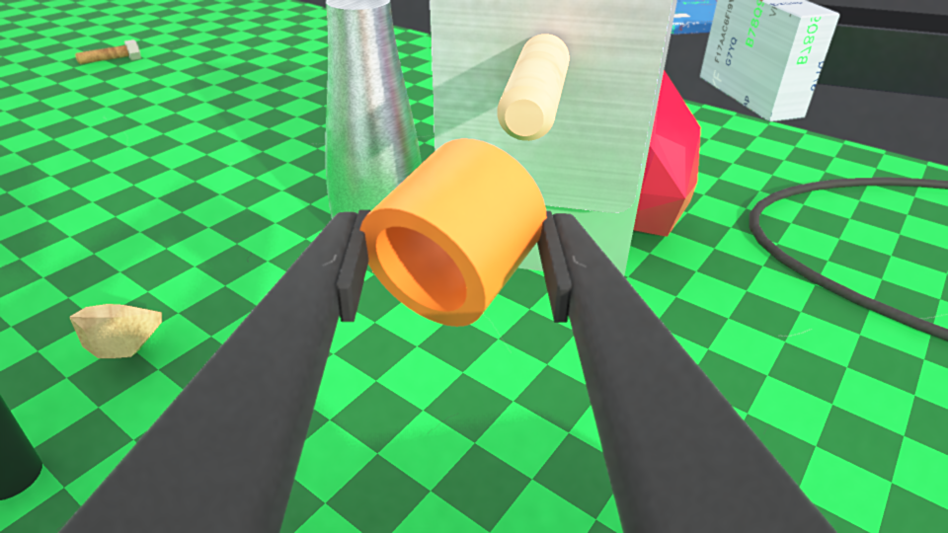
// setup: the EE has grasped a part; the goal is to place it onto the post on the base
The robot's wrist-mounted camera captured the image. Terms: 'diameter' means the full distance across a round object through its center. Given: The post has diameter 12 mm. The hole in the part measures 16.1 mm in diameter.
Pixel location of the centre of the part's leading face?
[486, 197]
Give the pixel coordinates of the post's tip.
[524, 118]
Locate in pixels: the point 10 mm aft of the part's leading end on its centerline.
[453, 233]
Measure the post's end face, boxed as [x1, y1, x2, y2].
[505, 99, 543, 136]
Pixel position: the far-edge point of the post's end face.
[518, 134]
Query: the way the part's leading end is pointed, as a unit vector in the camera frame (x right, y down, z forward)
[0.52, -0.63, 0.58]
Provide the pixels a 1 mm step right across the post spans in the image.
4.9
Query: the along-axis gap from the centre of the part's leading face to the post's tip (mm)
31.7
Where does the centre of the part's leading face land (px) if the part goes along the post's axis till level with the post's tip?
[515, 118]
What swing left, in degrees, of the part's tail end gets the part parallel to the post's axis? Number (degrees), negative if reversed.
-16
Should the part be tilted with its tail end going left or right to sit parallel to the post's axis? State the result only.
Right
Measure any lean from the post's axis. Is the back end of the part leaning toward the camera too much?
No
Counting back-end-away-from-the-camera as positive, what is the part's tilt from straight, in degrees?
14 degrees
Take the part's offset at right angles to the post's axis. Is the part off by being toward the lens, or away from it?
Away from the lens, 0.8 mm.
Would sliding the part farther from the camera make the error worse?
Yes
